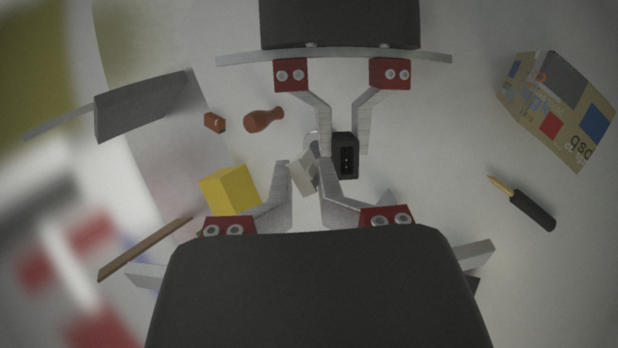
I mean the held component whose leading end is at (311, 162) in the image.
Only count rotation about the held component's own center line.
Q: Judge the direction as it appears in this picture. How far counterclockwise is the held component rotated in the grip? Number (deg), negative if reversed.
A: 26.4
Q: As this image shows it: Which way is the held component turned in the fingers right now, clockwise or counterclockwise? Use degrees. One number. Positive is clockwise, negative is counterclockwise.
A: -26.4
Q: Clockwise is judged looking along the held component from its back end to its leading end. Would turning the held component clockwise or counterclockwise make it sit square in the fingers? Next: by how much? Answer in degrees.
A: 26.4 deg clockwise
